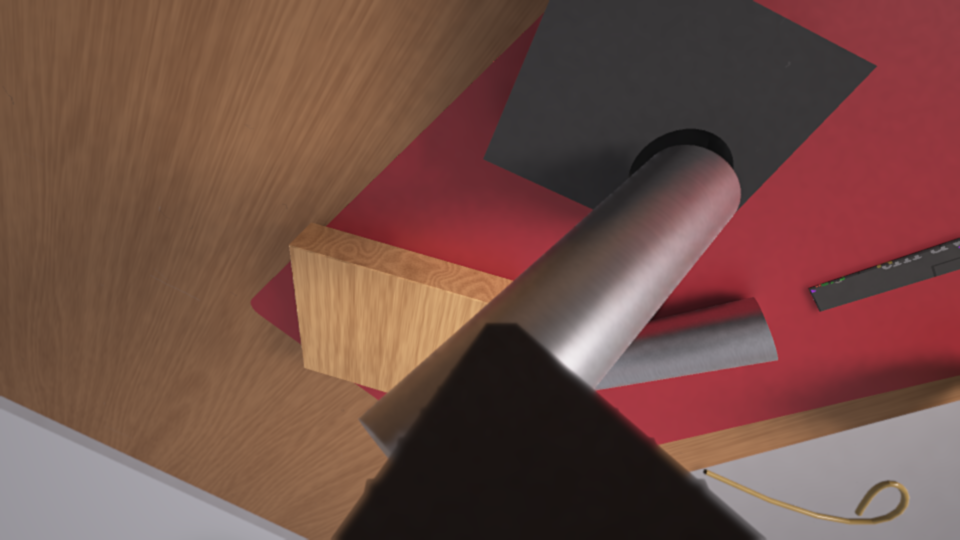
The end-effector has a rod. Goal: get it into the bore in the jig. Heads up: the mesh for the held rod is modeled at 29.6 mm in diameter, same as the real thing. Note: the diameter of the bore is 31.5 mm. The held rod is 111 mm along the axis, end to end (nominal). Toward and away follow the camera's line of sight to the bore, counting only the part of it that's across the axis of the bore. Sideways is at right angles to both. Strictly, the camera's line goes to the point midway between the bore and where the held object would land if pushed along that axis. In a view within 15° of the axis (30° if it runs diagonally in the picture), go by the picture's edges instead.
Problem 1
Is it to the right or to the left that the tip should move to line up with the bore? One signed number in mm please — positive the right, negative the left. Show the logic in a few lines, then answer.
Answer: Tip at (687, 190), bore at (678, 176)
Gap along the axis ≈ 9.9 mm
Pushed straight in, it lands at (680, 176)
Its miss has a component of 2.0 px to the right
Scale that way ≈ 3.48 px/mm
Offset = 2.0 / 3.48 = 0.6 mm
So: -0.6
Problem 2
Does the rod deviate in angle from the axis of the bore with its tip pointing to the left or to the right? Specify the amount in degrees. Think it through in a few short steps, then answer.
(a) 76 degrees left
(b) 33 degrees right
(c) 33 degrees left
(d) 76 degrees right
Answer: Tip at (687, 190)
50 mm back along its center line: (596, 285)
If it were straight, that would be at (734, 297)
The difference has a component of 123.4 px to the left
At about 4.58 px/mm, that's 123.4 / 4.58 = 26.9 mm
Its rear end leans asin(26.9 / 50) = 33° that way, so its tip points to the right
So: b
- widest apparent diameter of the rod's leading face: 101 px
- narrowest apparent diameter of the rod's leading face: 84 px
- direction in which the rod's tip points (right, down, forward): [0.69, -0.57, 0.45]
